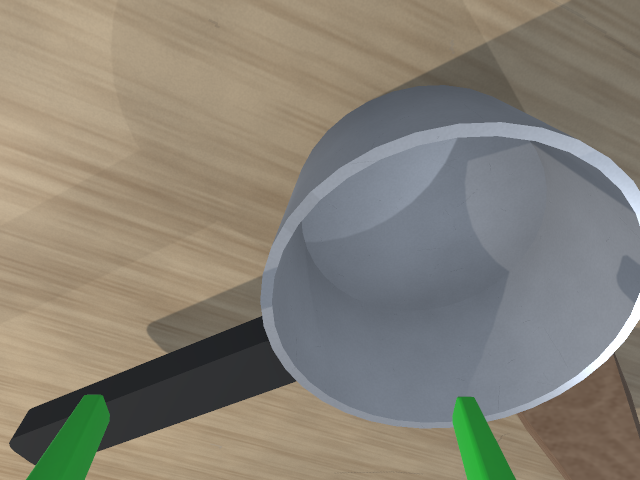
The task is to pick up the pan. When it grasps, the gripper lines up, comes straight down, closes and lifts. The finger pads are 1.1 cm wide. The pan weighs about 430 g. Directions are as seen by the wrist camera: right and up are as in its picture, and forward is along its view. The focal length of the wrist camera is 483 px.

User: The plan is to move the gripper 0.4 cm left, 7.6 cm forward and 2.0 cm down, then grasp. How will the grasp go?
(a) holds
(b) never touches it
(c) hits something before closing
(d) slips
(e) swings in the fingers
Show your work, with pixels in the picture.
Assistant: Open fingertips: (175, 390) and (394, 392)
Their height above the table: 3.4 cm
Way in: a finger hits the pan at (154, 431).
Answer: c
